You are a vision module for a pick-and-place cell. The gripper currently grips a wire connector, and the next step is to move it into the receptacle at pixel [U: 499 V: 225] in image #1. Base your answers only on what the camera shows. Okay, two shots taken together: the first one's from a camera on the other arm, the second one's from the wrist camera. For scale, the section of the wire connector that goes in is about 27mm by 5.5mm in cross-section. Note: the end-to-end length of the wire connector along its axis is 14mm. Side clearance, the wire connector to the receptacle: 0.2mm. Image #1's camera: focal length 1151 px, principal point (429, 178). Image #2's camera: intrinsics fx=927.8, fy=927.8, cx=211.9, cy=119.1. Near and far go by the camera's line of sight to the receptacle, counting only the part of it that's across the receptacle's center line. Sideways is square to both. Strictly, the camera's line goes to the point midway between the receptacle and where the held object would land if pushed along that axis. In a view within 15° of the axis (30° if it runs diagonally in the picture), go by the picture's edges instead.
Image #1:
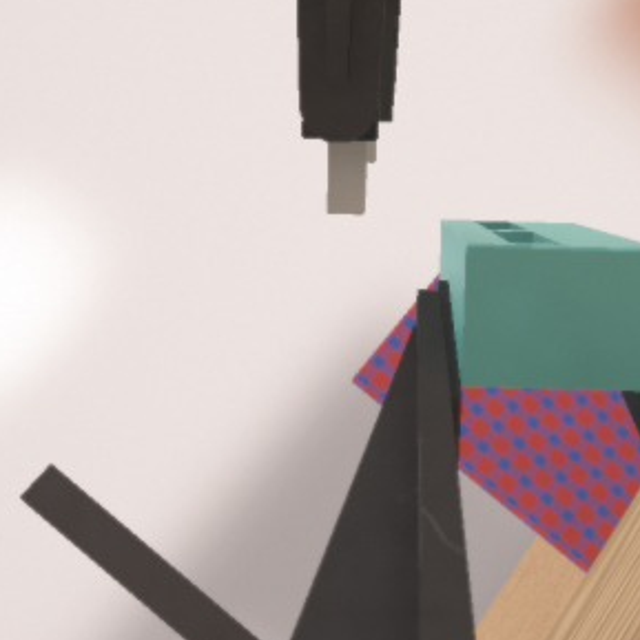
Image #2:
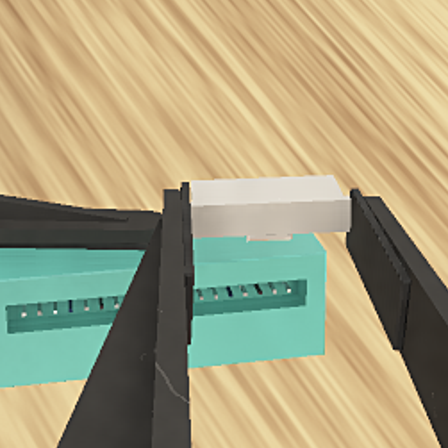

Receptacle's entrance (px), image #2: (239, 298)
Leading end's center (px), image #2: (262, 191)
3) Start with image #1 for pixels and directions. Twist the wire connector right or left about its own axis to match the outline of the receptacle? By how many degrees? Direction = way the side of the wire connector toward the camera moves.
Left, 1°
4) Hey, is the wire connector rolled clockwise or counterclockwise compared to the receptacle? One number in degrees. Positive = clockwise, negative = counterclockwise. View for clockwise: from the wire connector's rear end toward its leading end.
-1
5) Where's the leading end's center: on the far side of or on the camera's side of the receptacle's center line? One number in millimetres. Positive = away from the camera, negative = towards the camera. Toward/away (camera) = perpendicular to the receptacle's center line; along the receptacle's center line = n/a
3
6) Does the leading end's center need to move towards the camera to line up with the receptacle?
Yes
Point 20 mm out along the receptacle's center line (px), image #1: (503, 96)
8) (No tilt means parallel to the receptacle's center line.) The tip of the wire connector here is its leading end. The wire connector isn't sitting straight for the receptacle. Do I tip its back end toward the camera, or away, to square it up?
Away
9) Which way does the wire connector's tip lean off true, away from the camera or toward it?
Away
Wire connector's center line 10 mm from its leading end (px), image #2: (267, 210)
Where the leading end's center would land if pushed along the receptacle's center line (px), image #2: (258, 185)
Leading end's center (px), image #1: (348, 200)
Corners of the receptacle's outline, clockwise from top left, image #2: (171, 291), (306, 278), (306, 305), (172, 318)
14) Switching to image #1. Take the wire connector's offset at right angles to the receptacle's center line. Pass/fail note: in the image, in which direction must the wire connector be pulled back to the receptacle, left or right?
Right
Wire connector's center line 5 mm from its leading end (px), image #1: (349, 168)
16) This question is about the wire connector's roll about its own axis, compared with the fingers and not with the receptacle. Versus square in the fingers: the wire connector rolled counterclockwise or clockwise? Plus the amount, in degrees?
Counterclockwise, 5°
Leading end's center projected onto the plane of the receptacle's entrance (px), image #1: (347, 219)
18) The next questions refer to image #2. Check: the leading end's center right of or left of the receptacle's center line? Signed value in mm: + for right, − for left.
14
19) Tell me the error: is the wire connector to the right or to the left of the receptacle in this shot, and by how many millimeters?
To the right, 14 millimeters
